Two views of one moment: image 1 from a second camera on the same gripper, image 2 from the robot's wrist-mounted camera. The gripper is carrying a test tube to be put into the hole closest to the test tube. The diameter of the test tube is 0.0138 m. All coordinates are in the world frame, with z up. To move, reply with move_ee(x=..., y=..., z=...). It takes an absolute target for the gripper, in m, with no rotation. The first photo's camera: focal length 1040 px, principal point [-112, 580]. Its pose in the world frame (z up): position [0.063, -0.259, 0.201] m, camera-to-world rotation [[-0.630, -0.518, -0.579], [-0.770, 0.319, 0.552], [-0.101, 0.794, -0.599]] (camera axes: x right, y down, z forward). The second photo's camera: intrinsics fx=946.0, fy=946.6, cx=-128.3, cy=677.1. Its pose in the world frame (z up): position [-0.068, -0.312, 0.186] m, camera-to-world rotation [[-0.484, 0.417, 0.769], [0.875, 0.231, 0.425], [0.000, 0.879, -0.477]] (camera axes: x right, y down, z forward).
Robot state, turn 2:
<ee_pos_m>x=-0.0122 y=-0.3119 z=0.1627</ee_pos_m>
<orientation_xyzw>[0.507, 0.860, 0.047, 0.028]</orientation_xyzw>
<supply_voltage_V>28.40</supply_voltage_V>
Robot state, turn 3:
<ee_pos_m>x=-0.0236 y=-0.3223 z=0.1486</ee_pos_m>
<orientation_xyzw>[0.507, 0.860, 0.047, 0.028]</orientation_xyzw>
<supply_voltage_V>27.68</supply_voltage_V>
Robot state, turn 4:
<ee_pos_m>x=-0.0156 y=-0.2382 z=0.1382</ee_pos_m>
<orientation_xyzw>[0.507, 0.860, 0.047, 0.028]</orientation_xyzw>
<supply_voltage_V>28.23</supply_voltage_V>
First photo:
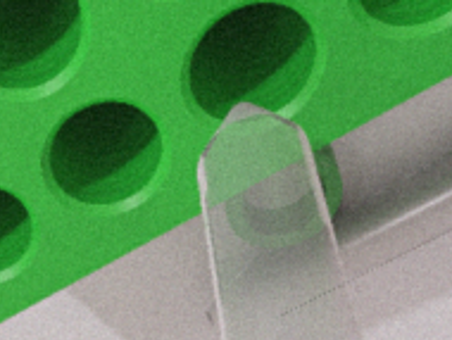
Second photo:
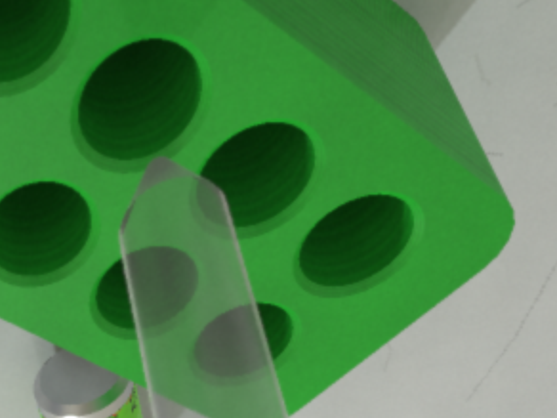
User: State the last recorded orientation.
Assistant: [0.507, 0.860, 0.047, 0.028]

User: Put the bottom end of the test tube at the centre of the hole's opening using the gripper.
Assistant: move_ee(x=-0.0165, y=-0.2404, z=0.1273)
